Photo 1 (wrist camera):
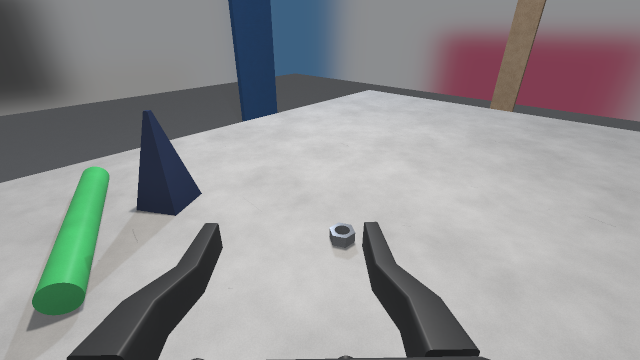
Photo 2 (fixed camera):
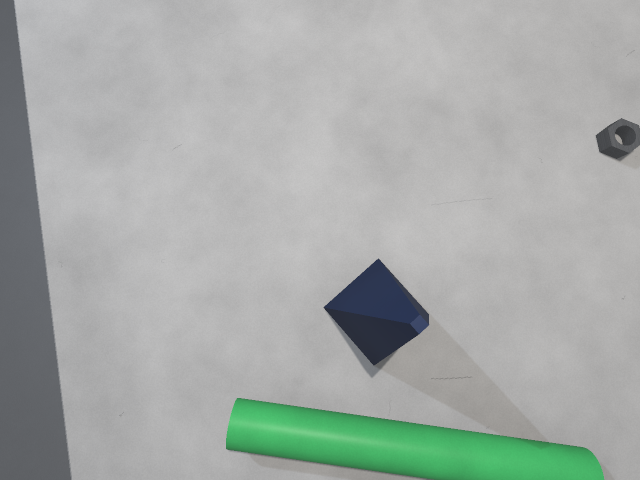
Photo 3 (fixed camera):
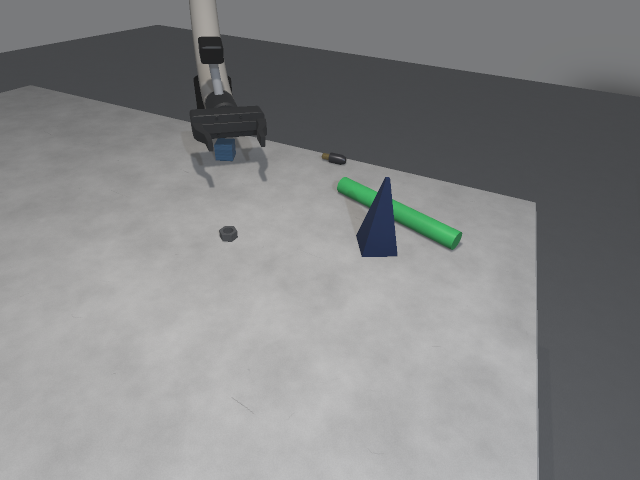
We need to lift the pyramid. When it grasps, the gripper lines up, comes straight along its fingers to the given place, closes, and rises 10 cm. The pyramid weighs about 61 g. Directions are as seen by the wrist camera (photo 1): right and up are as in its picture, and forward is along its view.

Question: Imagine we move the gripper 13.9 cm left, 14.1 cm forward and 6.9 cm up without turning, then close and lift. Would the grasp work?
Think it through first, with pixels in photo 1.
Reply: Open fingertips: (119, 132) and (189, 131)
Their height above the table: 7.4 cm
Way in: clear.
The fingers overlap it by 0.9 cm from their tips.
Width at the pads: 1.7 cm
Once gripped, the pads press on it about 15° from head-on.
Weight: about 61 g
Center of mass: (164, 178)
The pads can hold that.
Answer: Yes.

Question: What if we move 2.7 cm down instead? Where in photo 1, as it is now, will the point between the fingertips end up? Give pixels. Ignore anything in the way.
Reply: (292, 296)

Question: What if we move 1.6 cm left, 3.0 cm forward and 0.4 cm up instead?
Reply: (267, 218)
